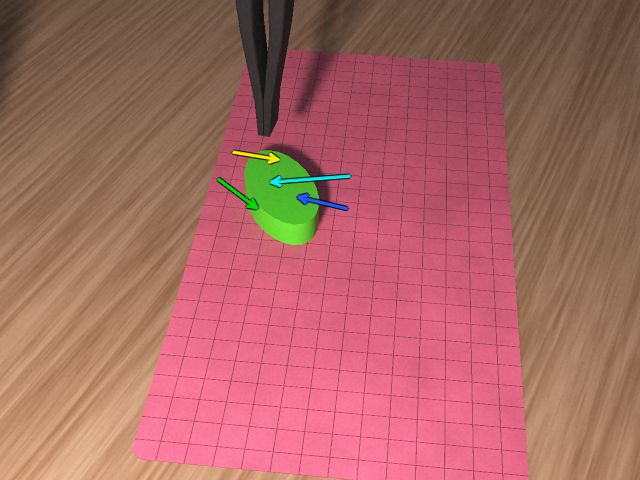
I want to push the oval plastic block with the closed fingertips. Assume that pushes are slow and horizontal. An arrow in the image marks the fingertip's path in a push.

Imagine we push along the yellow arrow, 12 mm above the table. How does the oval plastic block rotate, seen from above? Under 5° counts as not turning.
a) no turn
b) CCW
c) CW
c
